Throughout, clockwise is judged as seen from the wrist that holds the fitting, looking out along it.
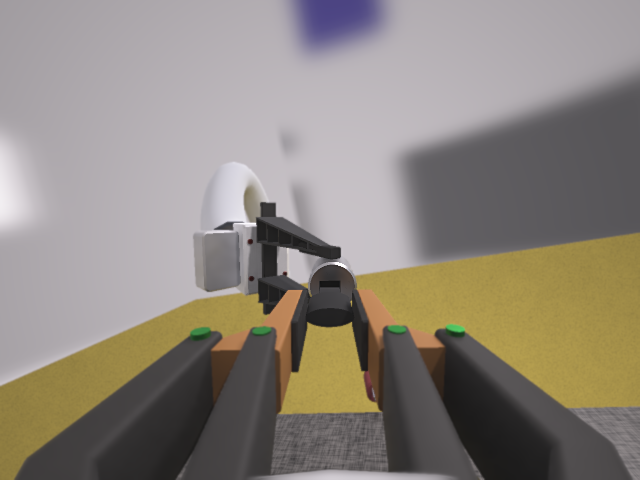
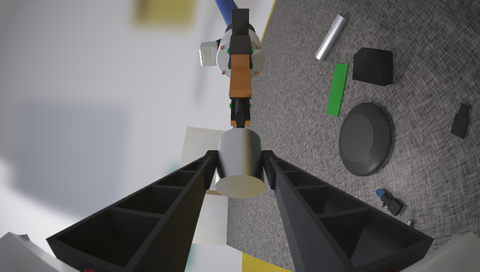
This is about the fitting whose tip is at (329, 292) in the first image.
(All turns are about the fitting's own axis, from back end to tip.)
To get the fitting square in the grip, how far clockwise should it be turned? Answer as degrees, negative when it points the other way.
0
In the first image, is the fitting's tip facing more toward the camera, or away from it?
Away
